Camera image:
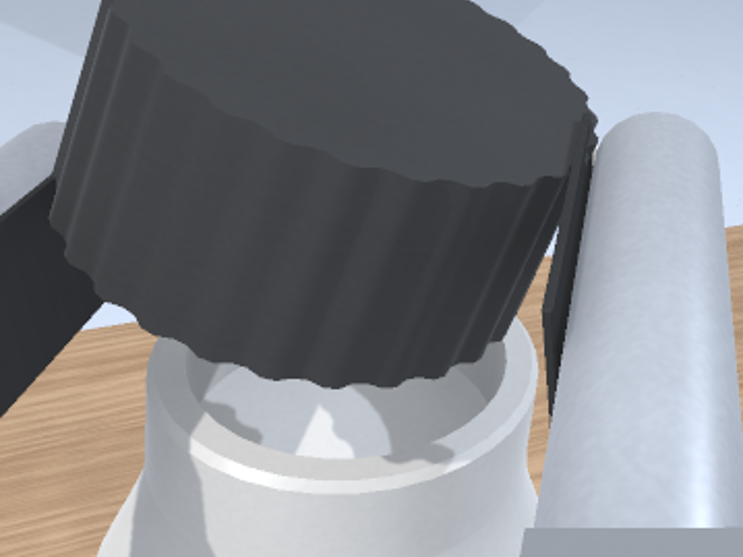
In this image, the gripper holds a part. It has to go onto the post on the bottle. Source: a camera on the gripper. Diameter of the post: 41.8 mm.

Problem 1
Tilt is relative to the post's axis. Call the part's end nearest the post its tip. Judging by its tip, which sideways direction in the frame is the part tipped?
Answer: Left
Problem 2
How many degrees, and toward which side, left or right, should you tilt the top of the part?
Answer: 14 degrees, left
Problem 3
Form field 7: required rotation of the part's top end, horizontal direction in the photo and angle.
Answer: Left, 14°
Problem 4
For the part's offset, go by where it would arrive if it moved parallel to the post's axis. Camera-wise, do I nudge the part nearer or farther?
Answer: farther
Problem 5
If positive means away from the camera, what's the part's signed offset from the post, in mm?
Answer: -0.7 mm
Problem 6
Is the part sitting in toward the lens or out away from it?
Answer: in
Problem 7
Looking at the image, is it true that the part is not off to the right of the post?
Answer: Yes
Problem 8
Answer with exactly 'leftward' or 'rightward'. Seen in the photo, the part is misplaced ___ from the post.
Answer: leftward
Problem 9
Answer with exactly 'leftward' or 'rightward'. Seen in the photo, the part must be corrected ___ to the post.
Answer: rightward
